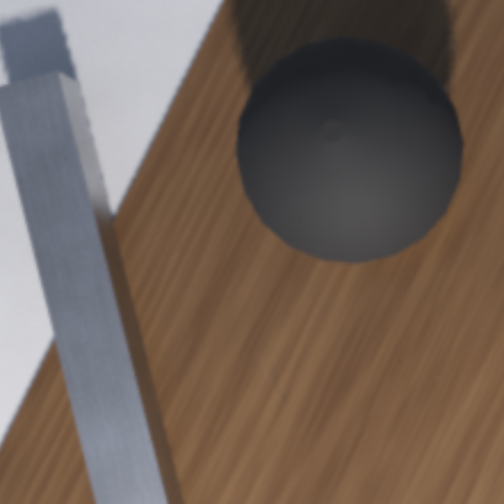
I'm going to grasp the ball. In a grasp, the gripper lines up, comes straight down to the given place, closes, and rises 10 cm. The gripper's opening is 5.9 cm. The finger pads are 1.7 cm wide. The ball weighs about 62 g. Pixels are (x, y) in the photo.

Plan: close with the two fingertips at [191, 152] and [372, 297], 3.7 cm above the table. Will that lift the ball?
No
